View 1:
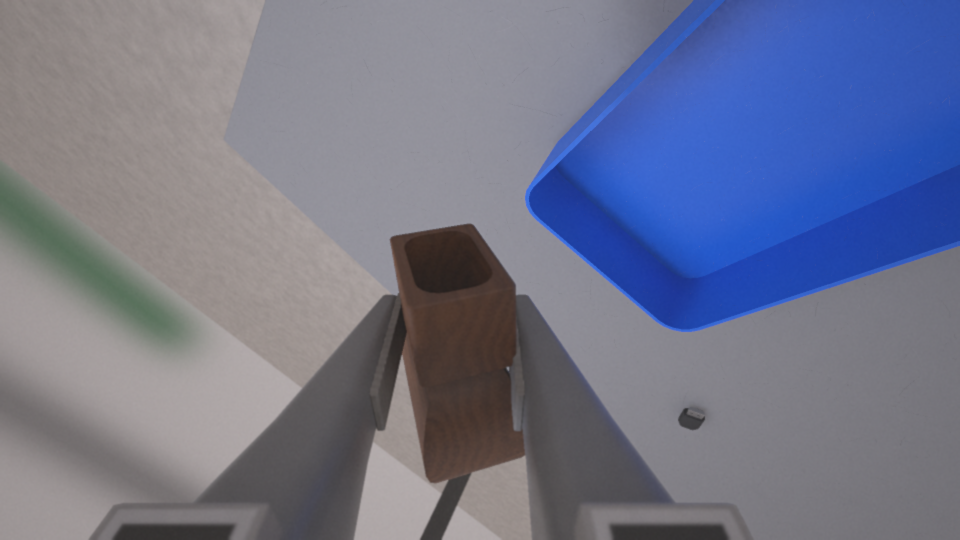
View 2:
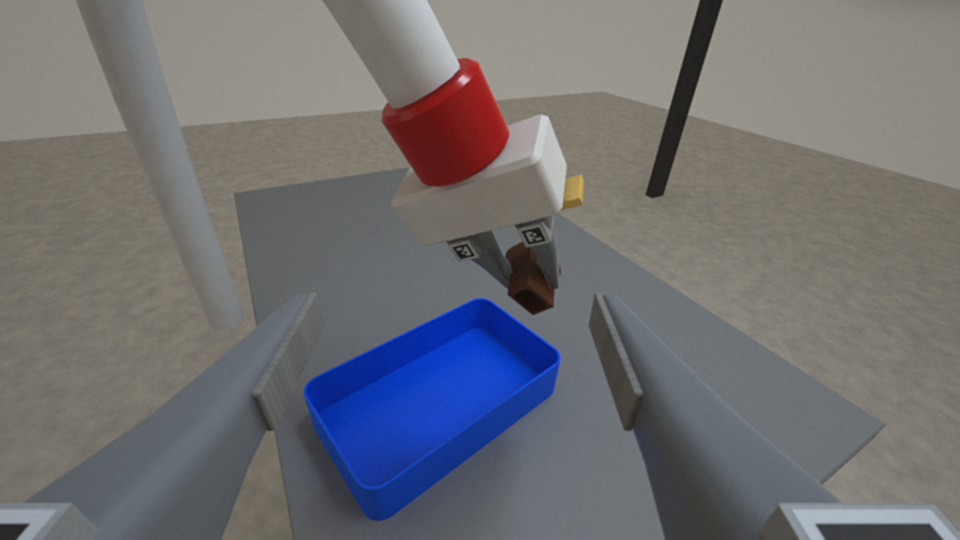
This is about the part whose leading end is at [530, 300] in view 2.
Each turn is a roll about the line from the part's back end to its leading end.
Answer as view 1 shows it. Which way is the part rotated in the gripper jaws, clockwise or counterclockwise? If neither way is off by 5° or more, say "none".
counterclockwise

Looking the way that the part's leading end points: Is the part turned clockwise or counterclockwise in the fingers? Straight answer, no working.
clockwise
